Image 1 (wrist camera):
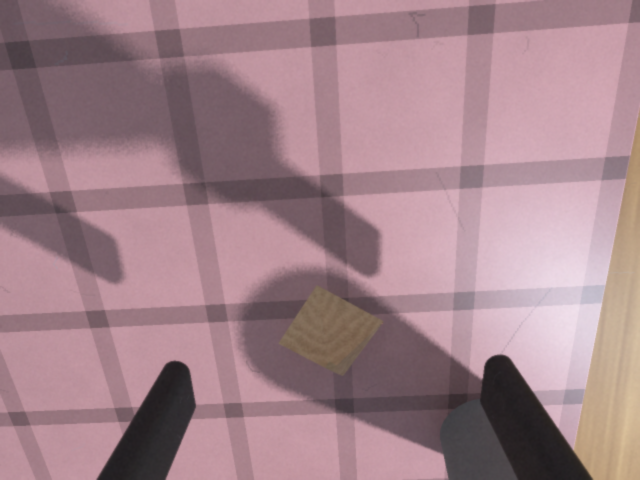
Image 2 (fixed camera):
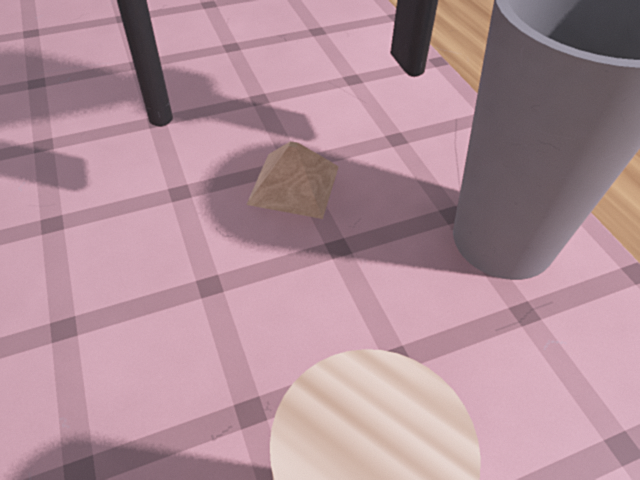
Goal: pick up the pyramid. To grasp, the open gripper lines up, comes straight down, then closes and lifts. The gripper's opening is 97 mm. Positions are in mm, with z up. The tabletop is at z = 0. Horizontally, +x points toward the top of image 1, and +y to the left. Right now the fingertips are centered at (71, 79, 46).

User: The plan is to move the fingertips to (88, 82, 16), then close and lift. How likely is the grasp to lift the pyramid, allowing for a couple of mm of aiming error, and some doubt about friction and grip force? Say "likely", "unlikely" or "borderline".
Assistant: unlikely
